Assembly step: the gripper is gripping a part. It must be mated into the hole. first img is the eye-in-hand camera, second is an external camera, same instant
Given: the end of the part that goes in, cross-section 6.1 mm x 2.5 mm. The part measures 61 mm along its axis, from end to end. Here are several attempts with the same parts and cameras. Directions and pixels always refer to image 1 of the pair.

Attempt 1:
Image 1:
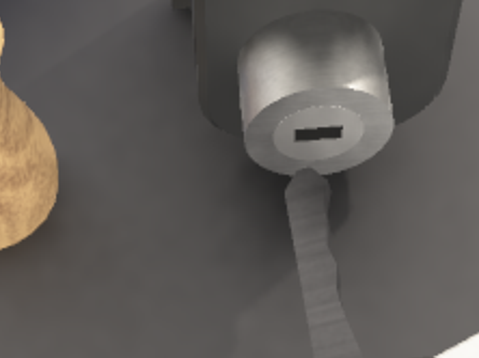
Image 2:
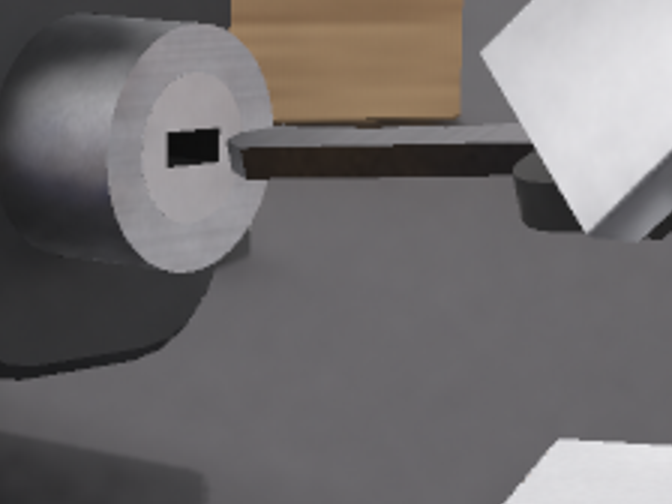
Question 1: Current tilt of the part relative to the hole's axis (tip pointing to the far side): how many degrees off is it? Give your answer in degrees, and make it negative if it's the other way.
5
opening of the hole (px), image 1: (318, 133)
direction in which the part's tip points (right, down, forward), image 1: [-0.04, -0.84, 0.54]
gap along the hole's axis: 7 mm

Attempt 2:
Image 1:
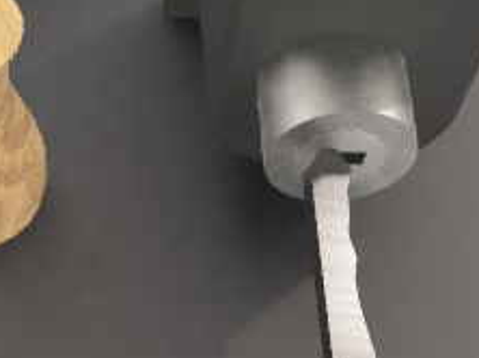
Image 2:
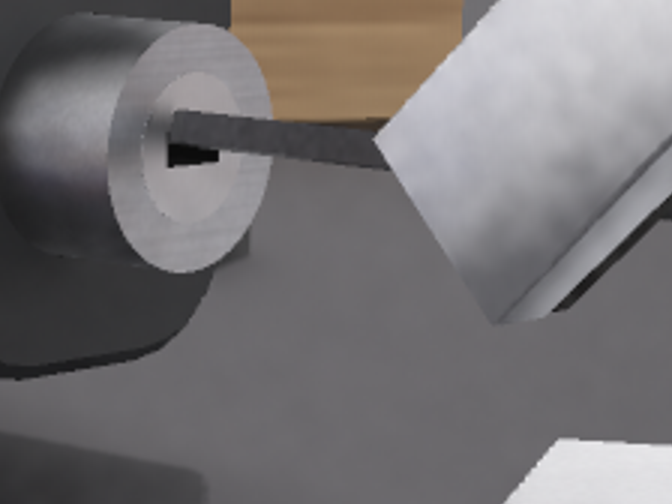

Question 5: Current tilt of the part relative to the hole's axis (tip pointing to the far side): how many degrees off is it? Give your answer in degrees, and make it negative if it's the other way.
0
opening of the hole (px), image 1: (340, 158)
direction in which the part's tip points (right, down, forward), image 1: [-0.01, -0.90, 0.45]
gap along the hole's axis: 1 mm

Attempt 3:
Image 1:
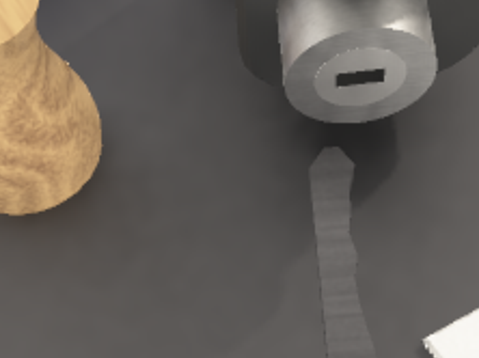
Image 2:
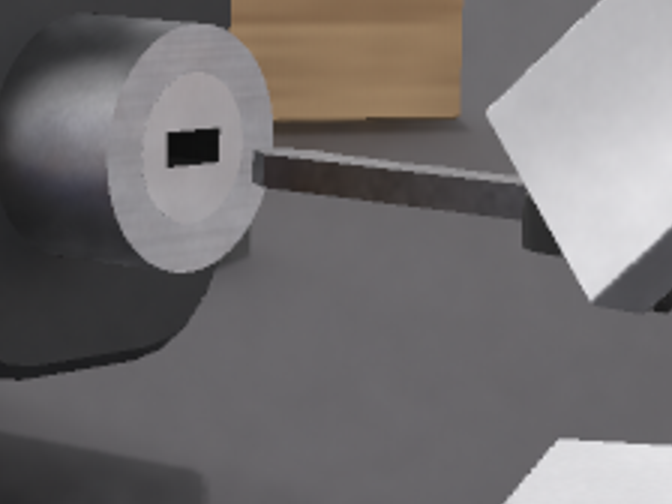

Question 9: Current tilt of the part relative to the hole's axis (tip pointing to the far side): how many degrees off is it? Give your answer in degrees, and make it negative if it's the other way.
0
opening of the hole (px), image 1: (360, 77)
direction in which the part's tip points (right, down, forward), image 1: [0.01, -0.90, 0.44]
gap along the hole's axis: 12 mm

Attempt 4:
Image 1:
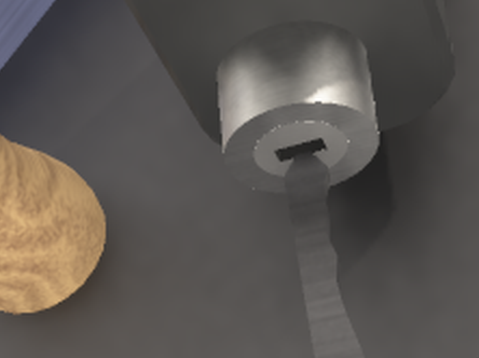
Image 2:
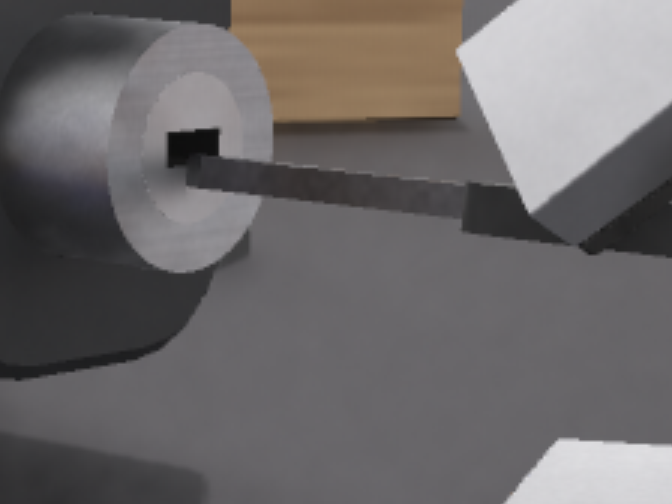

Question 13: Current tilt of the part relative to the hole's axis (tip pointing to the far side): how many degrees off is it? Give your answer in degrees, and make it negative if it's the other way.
1
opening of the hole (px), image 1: (300, 149)
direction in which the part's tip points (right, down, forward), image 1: [-0.06, -0.88, 0.47]
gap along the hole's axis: 0 mm

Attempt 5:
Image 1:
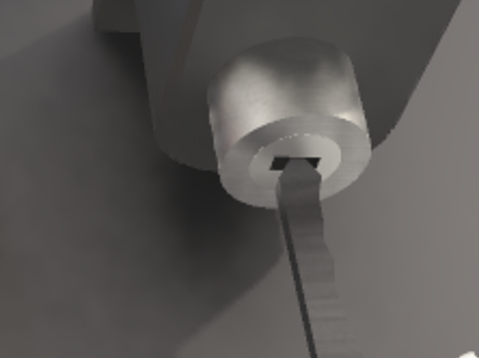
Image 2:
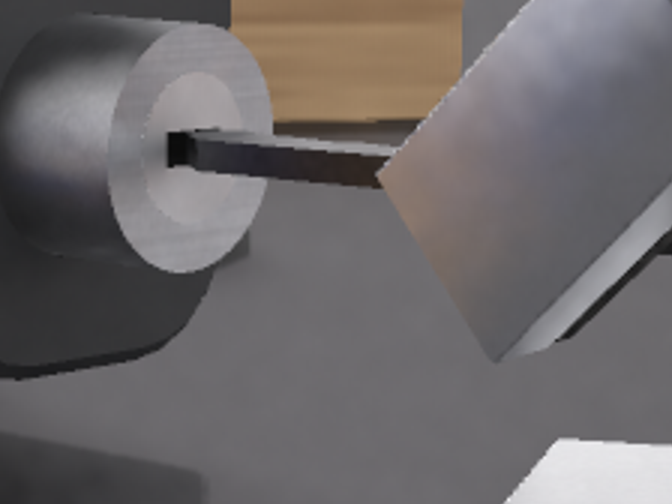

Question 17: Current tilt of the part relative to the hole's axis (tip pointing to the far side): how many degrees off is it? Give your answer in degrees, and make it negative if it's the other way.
1
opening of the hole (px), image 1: (295, 163)
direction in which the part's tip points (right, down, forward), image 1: [-0.08, -0.87, 0.49]
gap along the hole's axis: 0 mm
